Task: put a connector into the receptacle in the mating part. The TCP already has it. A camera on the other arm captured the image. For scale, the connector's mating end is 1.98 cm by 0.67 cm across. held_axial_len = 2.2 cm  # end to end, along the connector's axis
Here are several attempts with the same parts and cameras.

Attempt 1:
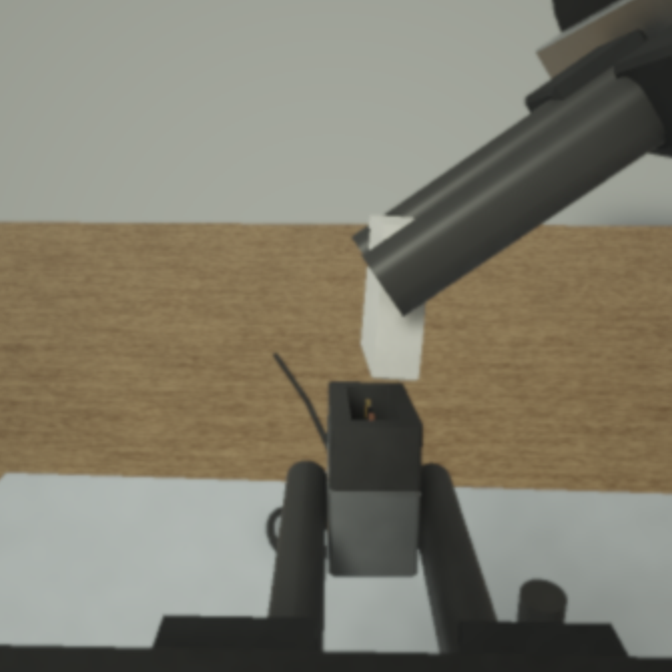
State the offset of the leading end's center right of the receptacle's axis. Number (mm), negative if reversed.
2.4

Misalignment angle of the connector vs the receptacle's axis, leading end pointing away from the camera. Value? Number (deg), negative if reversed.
2.3

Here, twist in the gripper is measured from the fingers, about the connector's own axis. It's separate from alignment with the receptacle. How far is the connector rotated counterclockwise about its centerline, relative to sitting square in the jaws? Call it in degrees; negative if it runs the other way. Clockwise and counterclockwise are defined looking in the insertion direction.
1.1

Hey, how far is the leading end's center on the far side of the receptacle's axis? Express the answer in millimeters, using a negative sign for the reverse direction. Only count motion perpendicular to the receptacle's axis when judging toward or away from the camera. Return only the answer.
-3.0

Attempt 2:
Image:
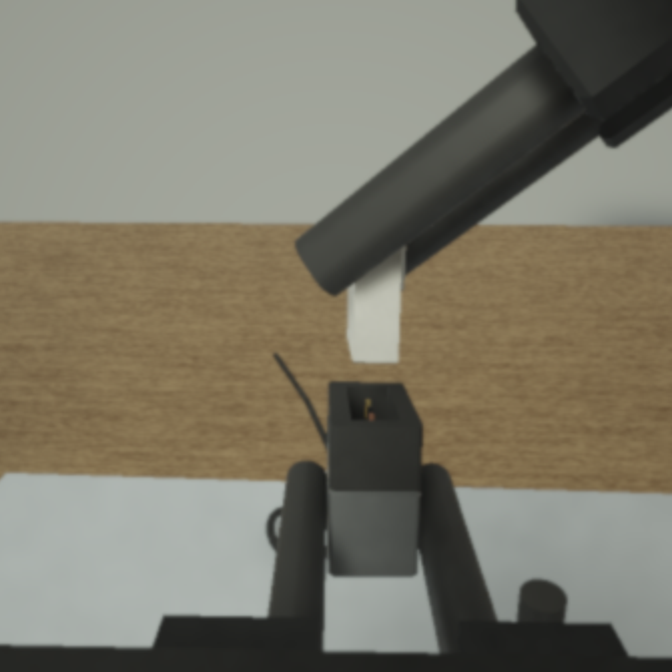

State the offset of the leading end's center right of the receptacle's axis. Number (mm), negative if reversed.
-0.3

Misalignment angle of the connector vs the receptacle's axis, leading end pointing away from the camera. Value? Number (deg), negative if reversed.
0.0

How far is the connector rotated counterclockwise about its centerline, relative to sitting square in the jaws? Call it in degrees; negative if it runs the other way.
25.2

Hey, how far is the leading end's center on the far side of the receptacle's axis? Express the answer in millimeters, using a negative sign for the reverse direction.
-0.1

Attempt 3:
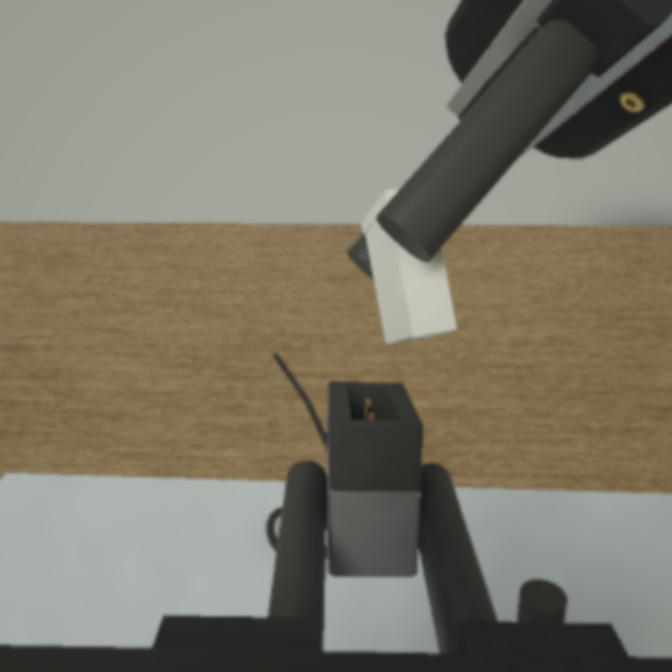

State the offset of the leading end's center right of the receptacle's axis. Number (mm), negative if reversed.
7.4

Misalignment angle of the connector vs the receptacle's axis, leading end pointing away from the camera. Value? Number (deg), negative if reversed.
-11.8

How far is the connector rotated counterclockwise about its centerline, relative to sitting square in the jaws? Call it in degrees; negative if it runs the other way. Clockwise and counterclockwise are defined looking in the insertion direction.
0.0

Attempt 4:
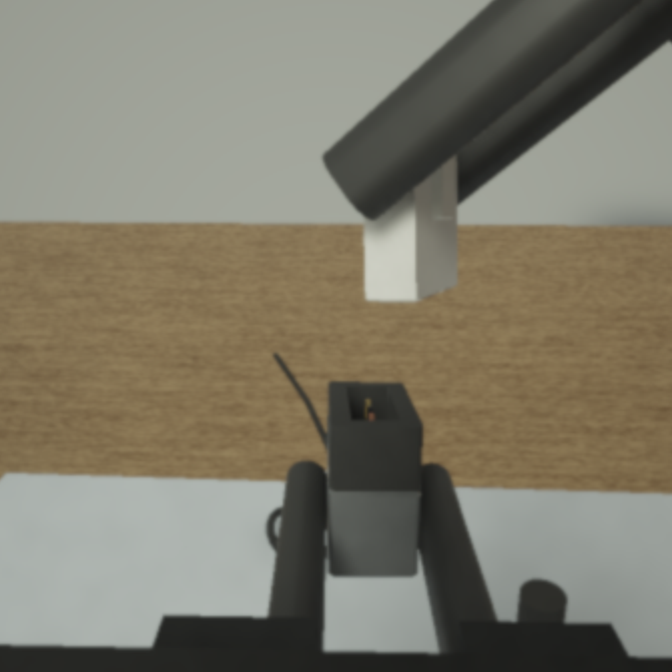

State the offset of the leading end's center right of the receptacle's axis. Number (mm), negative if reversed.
6.1

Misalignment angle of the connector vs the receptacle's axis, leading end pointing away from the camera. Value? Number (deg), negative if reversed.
-0.4

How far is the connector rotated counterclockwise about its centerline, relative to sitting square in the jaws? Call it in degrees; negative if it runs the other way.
0.0

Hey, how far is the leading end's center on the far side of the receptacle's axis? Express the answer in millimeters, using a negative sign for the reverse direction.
-14.9

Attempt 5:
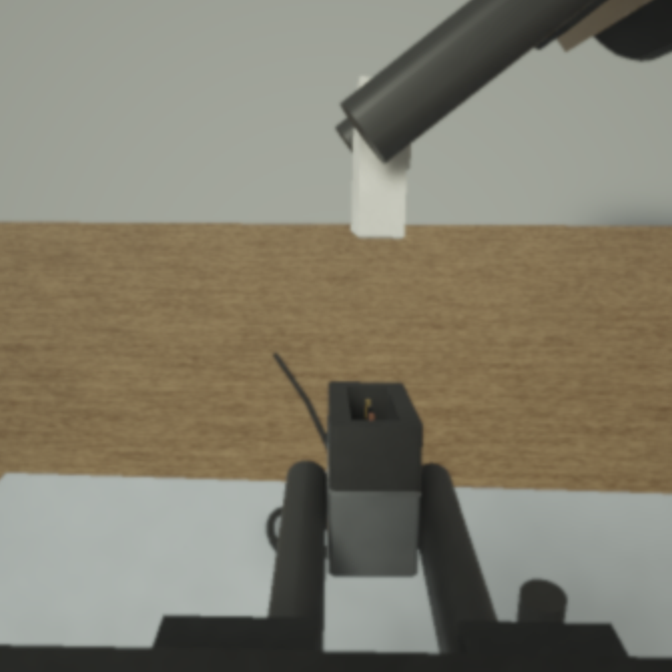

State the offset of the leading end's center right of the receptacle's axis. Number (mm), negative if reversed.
0.0

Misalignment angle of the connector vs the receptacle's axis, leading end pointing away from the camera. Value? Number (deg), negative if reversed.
0.0

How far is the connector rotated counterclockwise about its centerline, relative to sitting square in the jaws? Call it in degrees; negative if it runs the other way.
0.0

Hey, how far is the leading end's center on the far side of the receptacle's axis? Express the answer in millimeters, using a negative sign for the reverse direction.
0.0

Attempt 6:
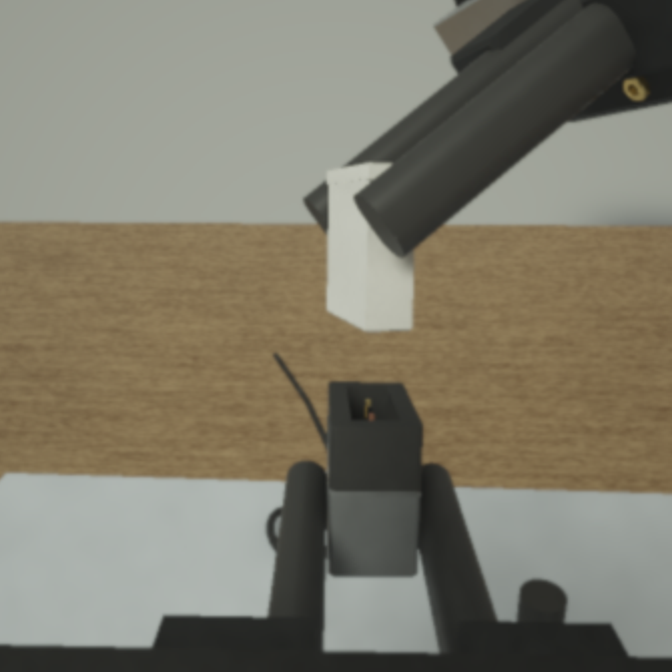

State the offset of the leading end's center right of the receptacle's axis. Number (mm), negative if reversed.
-1.1

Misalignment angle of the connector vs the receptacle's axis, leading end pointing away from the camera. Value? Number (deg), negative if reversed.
-0.5

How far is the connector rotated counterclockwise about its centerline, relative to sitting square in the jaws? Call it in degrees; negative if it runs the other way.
0.0

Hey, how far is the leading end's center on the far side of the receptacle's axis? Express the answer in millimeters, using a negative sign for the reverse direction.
-8.7

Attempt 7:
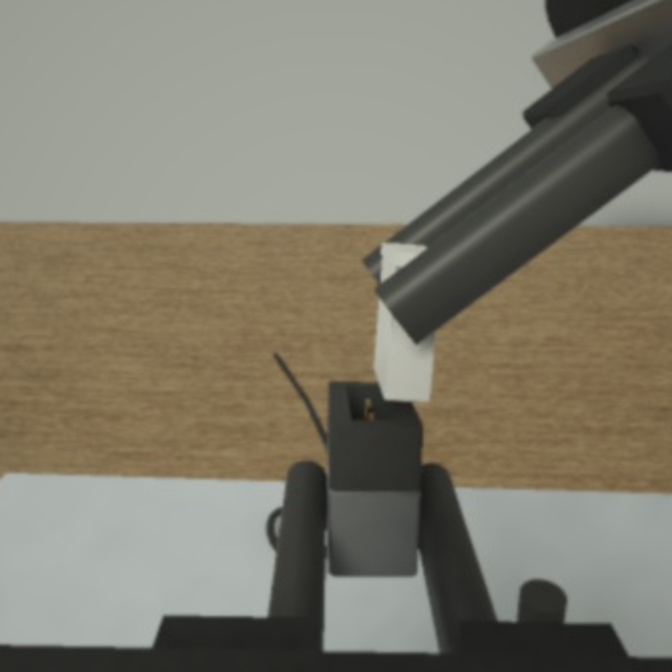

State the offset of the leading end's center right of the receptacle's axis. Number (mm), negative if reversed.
4.5

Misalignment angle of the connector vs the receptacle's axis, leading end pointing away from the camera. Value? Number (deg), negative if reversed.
0.2

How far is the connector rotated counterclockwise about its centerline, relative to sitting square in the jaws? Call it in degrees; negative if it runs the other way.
-0.2

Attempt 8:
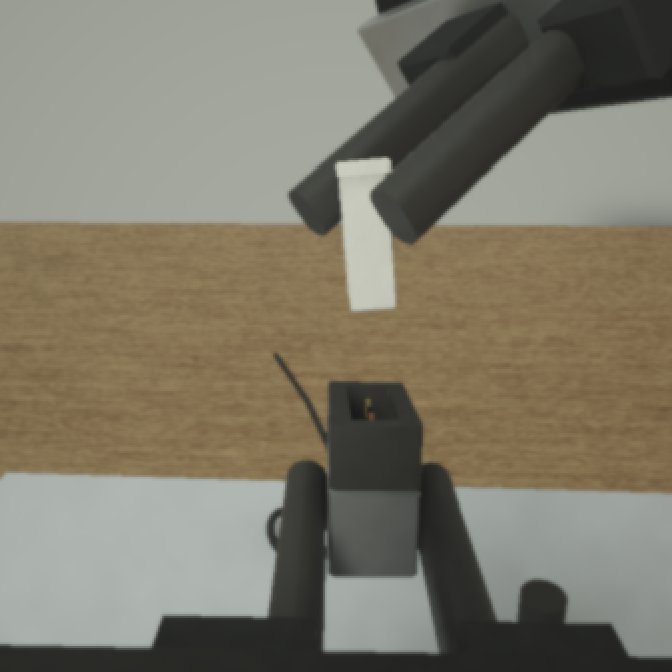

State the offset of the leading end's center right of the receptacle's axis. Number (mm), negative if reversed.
-0.6

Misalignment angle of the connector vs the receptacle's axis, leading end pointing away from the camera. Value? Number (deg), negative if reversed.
2.8

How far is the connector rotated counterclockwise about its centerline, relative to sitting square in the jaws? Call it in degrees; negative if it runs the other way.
-29.0

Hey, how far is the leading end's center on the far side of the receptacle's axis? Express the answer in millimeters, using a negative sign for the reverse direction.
3.3
